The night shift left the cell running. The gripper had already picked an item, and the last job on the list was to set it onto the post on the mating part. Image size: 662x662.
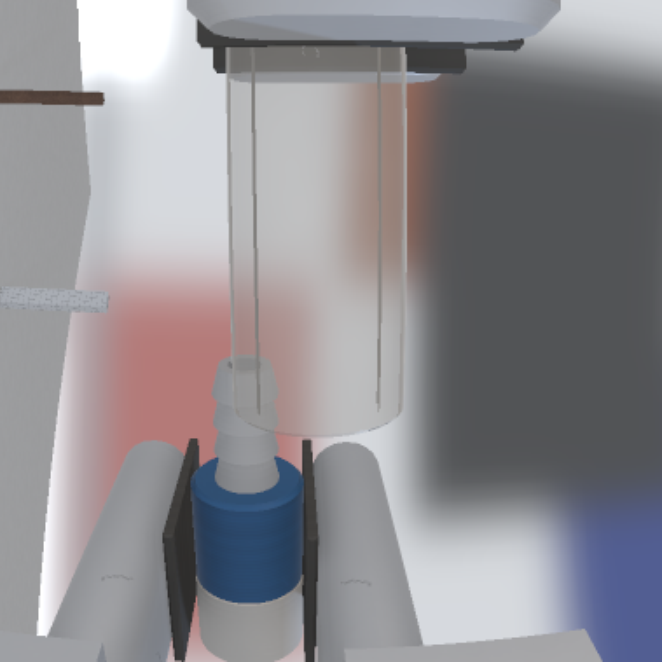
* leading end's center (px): (318, 407)
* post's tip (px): (244, 364)
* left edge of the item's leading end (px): (233, 409)
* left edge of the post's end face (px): (218, 364)
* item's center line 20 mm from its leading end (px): (316, 104)
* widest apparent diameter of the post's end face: 53 px
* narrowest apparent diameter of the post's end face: 20 px
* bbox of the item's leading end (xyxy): [233, 382, 403, 439]
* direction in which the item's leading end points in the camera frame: [0.01, 0.99, 0.12]
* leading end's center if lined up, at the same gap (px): (243, 277)
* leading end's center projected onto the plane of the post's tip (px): (315, 533)

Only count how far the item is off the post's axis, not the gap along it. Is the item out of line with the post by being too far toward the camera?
Yes

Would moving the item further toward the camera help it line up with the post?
No

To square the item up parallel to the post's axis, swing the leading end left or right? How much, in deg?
left, 0.7°

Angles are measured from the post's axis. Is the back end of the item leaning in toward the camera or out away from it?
away

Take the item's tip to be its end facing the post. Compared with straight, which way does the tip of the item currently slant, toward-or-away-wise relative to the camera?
Toward the camera
